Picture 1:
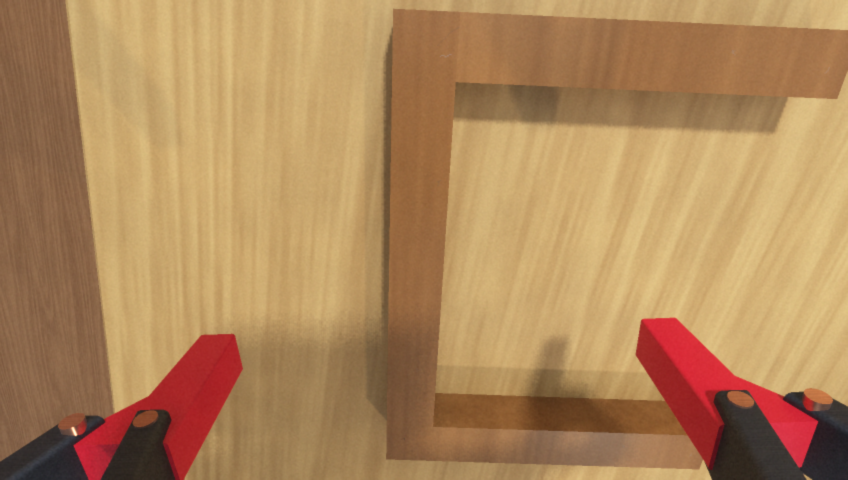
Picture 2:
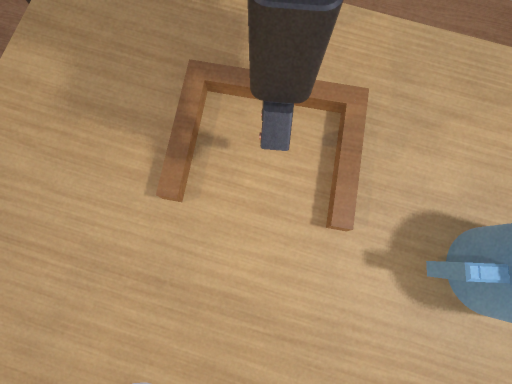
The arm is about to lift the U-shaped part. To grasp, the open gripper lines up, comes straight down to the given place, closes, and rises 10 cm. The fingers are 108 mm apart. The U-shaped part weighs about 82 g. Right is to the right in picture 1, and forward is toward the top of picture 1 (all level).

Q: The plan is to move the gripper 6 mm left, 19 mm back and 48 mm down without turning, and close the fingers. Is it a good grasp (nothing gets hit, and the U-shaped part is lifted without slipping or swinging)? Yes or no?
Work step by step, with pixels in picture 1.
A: Open fingertips: [275, 315] and [561, 305]
Their height above the table: 8 mm
Way in: clear.
The fingers overlap it by 12 mm from their tips.
Width at the pads: 18 mm
Once gripped, the pads press on it about 5° from head-on.
Weight: about 82 g
Center of mass: [518, 271], 41 mm horizontally from the middle of where it's gripped
The pads can hold that.
Answer: Yes

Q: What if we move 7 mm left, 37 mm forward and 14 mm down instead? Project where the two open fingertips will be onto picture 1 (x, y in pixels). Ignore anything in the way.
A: [211, 205] and [617, 188]

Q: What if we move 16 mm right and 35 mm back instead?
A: [308, 446] and [669, 435]

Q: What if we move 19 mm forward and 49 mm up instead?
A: [119, 437] and [780, 416]

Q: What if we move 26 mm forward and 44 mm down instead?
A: [272, 208] and [598, 195]

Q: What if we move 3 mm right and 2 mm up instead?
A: [246, 356] and [650, 341]
